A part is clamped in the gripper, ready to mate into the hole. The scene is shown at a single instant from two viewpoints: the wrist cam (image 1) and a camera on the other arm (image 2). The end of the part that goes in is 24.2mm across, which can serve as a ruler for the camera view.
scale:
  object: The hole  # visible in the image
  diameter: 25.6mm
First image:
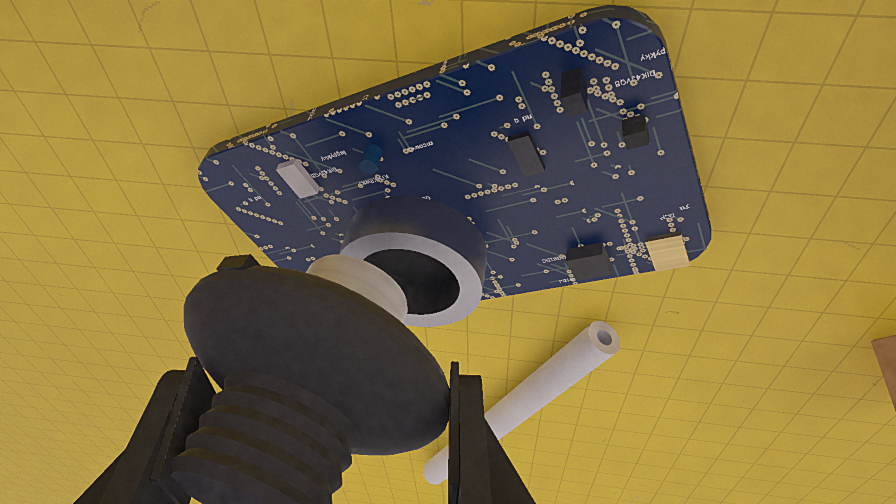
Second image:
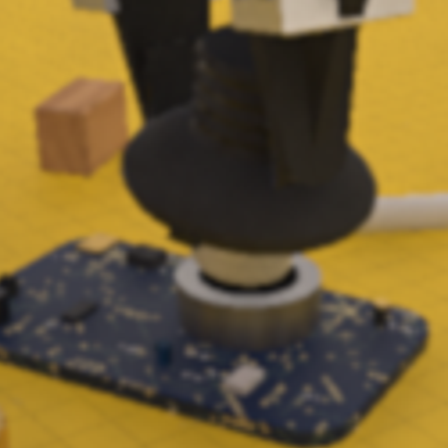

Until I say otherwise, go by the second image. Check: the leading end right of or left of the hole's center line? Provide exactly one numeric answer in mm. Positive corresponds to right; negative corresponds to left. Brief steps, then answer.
Leading end at [241, 257], hole at [249, 274]
Gap along the axis ≈ 9.8 mm
Pushed straight in, it lands at [241, 295]
Its miss has a component of 7.5 px left
Scale that way ≈ 4.09 px/mm
Offset = 7.5 / 4.09 = 1.8 mm
So: -1.8

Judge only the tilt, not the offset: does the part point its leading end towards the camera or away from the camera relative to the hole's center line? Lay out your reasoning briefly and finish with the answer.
If it were straight, the part would be seen about 66° from end-on
It's seen about 59° from end-on
Its tail end leans 66 - 59 = 7° towards the camera, so its leading end points away from the camera
So: Away

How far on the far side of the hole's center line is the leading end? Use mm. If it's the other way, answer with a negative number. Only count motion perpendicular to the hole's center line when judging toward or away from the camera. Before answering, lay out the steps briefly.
The second image: leading end at [241, 257], hole at [249, 274]
The first image: leading end at [359, 289], hole at [408, 283]
Let g be the gap along the axis, d the offset away from the second image's camera, and s the offset to the right in the second image
s ≈ -1.8 mm
In the second image it looks 3.9 mm out along the axis: 0.91 g + 0.41 d = 3.9
In the first image it looks -10.3 mm across the axis (right is positive): 0.92 d - 0.4 s = -10.3
Solving: g = 9.7 mm, d = -12.0 mm
So: -12.0

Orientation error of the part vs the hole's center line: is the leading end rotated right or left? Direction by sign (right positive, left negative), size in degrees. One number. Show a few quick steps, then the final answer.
Leading end at [241, 257]
30 mm back along its center line: [255, 139]
If it were straight, that would be at [240, 130]
The difference has a component of 14.6 px right
At about 4.55 px/mm, that's 14.6 / 4.55 = 3.2 mm
Its tail end leans asin(3.2 / 30) = 6° that way, so its leading end points left
So: -6

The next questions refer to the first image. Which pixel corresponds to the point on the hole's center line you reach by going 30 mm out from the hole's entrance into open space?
[380, 393]

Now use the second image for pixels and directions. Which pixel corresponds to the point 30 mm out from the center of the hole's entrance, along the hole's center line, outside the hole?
[248, 156]

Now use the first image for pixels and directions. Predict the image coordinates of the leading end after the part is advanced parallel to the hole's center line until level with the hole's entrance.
[369, 257]
